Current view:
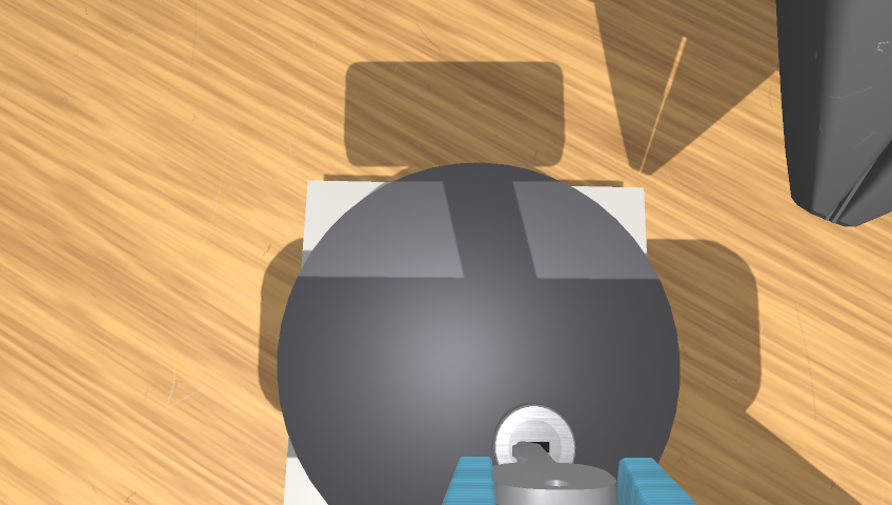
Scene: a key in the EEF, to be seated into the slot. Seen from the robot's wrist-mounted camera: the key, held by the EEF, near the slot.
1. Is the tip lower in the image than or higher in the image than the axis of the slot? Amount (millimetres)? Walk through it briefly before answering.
Tip at [522, 446], slot at [535, 447]
Gap along the axis ≈ 7.4 mm
Pushed straight in, it lands at [518, 441]
Its miss has a component of 5.5 px toward the top of the picture
Scale that way ≈ 4.47 px/mm
Offset = 5.5 / 4.47 = 1.2 mm
Final answer: 1.2 mm higher
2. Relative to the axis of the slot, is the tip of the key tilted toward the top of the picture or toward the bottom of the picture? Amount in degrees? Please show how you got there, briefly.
Tip at [522, 446]
30 mm back along its center line: [544, 476]
If it were straight, that would be at [544, 473]
The difference has a component of 3.5 px toward the bottom of the picture
At about 6.24 px/mm, that's 3.5 / 6.24 = 0.6 mm
Its tail end leans asin(0.6 / 30) = 1° that way, so its tip points toward the top of the picture
Final answer: 1° up
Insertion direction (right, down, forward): [0.00, 0.20, 0.98]
